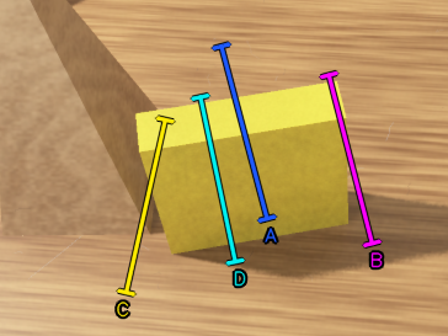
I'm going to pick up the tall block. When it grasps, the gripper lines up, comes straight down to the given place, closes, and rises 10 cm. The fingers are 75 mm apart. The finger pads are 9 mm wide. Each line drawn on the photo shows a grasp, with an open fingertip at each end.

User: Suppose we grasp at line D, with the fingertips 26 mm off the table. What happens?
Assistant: It's held firmly, and lifts cleanly.
